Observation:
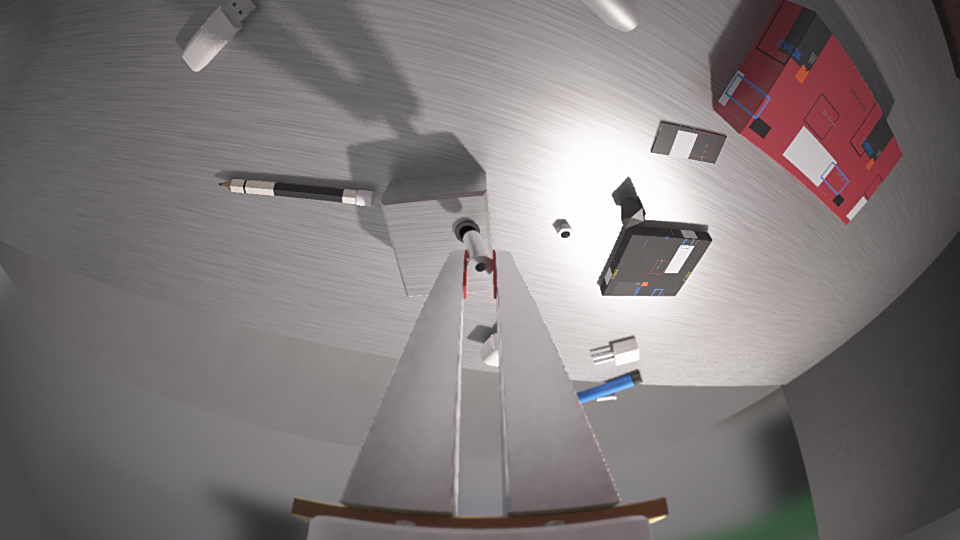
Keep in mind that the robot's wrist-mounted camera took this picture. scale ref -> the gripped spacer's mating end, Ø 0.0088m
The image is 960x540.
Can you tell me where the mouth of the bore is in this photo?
(467, 233)

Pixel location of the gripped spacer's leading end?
(472, 238)

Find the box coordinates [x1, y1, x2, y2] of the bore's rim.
[458, 225, 476, 240]

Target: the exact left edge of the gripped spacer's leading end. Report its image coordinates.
(463, 238)

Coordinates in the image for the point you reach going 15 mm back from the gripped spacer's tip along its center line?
(476, 254)

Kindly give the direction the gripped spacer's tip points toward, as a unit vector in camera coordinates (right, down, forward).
[-0.17, -0.57, 0.81]

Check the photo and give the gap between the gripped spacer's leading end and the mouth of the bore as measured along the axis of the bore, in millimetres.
8.2

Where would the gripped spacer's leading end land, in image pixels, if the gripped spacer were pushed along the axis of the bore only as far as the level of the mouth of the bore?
(472, 229)

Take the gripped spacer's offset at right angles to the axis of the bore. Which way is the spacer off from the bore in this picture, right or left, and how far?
Right, 2.4 mm

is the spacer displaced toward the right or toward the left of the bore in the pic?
toward the right

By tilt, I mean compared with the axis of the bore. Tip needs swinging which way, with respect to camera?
Toward the camera.

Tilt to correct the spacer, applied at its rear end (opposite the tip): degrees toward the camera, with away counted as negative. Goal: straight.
-4.0°

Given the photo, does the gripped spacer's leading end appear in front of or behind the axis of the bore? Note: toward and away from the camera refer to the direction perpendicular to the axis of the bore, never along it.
In front

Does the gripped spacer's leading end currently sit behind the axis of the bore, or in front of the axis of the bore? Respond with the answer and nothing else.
In front

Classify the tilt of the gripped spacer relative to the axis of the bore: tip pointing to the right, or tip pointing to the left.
Left

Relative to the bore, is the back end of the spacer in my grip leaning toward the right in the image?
Yes

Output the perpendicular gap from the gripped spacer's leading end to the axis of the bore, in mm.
3.3
